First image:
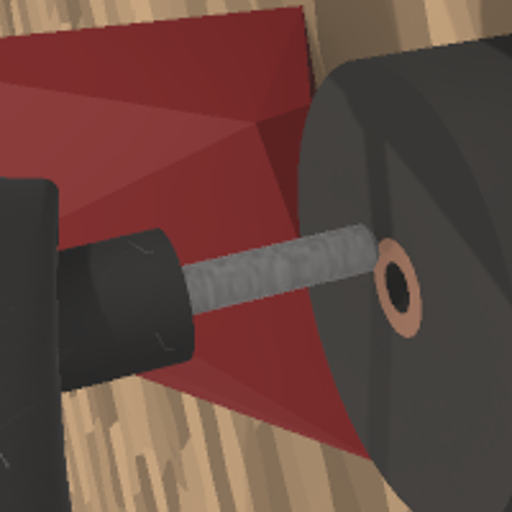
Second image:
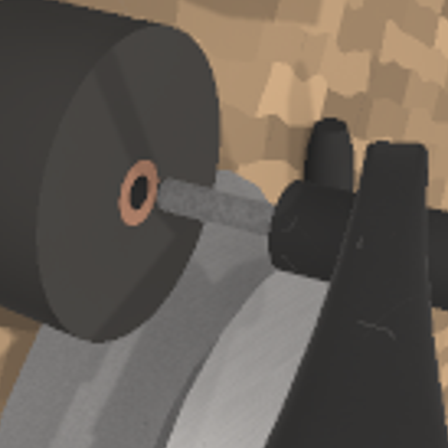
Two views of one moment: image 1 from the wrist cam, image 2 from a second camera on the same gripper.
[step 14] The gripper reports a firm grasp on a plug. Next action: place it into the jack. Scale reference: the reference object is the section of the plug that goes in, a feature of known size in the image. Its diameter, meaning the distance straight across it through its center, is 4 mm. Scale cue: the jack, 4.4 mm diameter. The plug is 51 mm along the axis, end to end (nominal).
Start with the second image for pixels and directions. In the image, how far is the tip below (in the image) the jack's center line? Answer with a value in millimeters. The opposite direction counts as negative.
-0.8
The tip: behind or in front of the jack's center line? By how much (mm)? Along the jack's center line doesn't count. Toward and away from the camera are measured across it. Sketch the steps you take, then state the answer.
The second image: tip at (162, 193), jack at (139, 192)
The first image: tip at (372, 245), jack at (397, 287)
Let g be the gap along the axis, d the offset away from the second image's camera, and s the offset downward in the second image
s ≈ -0.8 mm
In the second image it looks 2.9 mm out along the axis: 0.86 g + 0.51 d = 2.9
In the first image it looks -3.8 mm across the axis (down is positive): -1.0 d + 0.05 s = -3.8
Solving: g = 1.1 mm, d = 3.8 mm
So: Behind, 3.8 mm
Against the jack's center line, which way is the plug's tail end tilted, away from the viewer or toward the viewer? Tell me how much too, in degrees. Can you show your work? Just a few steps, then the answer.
Tip at (162, 193)
30 mm back along its center line: (384, 247)
If it were straight, that would be at (385, 255)
The difference has a component of 2.4 px toward the viewer
At about 2.54 px/mm, that's 2.4 / 2.54 = 0.9 mm
Its tail end leans asin(0.9 / 30) = 2° that way, so its tip points away from the viewer
So: Toward, 2 degrees
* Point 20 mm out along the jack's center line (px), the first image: (173, 336)
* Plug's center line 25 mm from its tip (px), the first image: (89, 314)
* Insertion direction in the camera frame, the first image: [0.95, -0.14, 0.28]
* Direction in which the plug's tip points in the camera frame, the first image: [0.95, -0.18, 0.25]
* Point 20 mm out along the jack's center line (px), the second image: (284, 235)
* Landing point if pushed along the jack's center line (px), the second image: (155, 191)
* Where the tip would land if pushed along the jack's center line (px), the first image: (383, 243)
